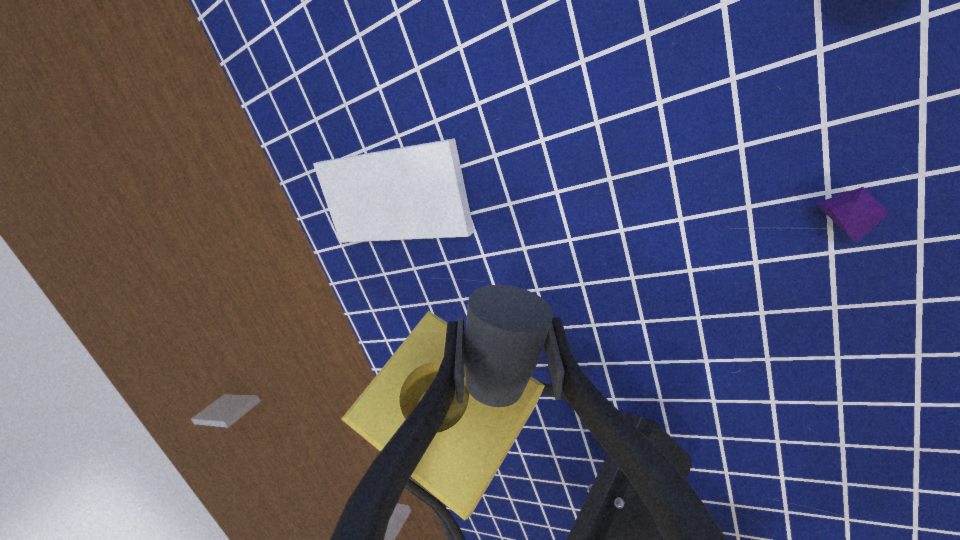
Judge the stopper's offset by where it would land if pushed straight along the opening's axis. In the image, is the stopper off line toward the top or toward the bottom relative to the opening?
Toward the top
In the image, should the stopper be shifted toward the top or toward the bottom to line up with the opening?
Toward the bottom
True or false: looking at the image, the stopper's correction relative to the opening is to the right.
False
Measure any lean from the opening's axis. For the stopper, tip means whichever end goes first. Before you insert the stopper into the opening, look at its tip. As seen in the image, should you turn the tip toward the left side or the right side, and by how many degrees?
The right side, 10 degrees
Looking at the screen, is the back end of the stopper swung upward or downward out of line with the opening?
upward
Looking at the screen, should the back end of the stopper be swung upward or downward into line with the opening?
downward
